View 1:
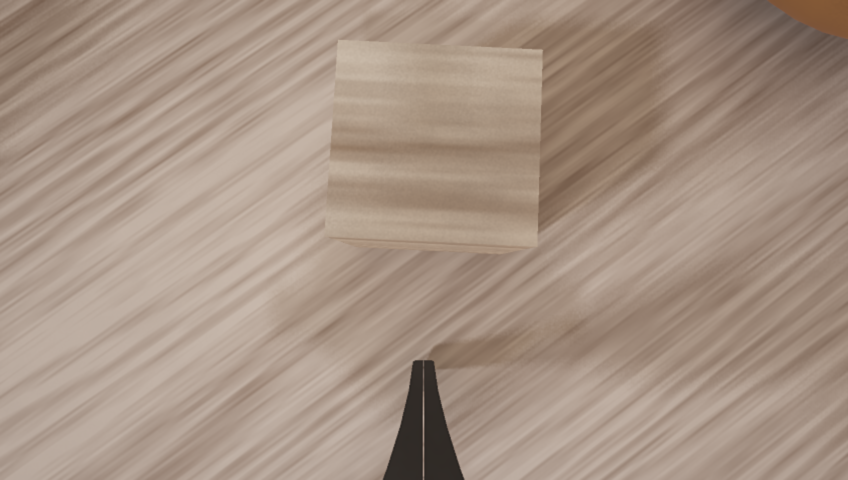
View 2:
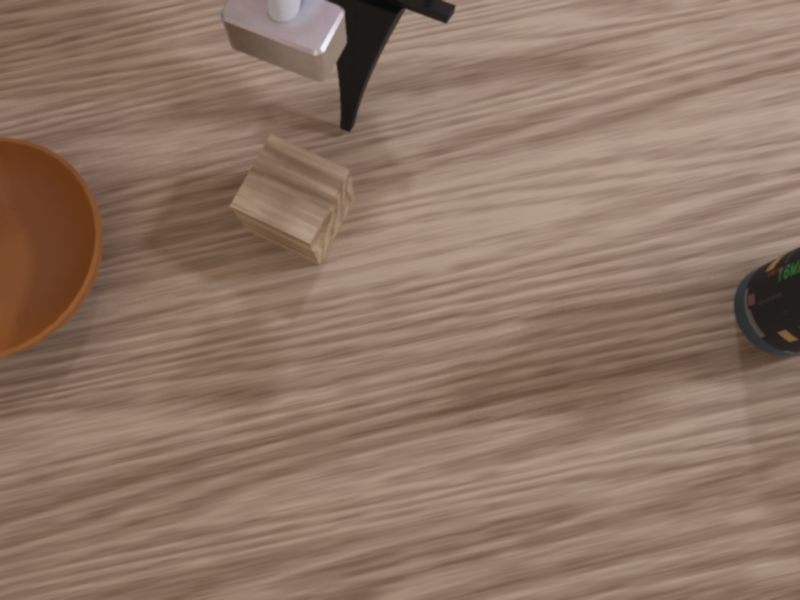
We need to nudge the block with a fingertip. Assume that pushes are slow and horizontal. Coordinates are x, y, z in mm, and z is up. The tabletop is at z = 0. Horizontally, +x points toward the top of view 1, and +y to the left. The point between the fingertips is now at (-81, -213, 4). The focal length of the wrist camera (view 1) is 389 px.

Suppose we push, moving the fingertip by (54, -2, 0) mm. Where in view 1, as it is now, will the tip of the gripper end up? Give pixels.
(428, 227)

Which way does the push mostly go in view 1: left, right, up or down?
up

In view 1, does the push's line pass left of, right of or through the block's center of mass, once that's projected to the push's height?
Through it

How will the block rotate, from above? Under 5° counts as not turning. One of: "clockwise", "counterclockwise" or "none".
none
